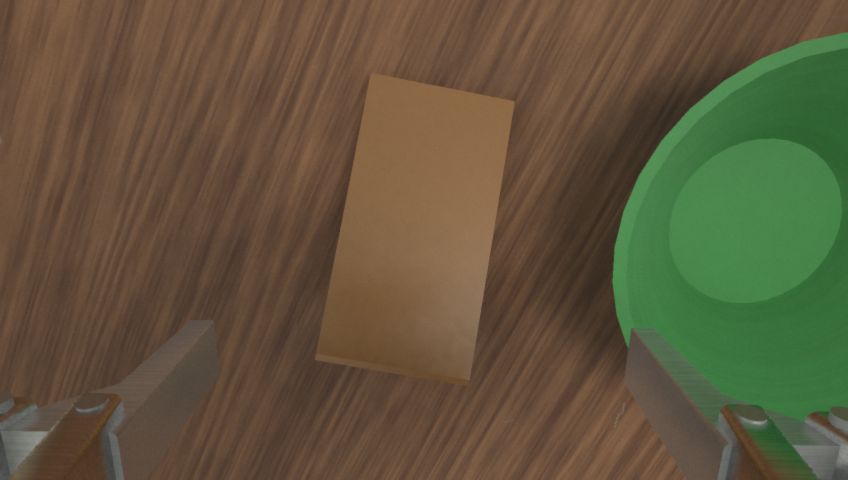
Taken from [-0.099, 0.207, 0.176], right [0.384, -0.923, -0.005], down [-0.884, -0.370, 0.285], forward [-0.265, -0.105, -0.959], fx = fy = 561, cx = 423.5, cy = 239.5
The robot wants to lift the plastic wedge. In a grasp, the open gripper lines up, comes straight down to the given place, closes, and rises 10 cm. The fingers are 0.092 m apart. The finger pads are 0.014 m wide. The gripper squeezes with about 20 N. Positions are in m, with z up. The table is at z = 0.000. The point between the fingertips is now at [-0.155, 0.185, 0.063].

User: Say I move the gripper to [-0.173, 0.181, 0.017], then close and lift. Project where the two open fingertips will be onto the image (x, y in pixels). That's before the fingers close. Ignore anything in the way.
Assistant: [264, 331] and [558, 336]

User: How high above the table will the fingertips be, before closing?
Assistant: 0.017 m

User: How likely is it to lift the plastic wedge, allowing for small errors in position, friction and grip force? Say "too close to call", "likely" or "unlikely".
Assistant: likely
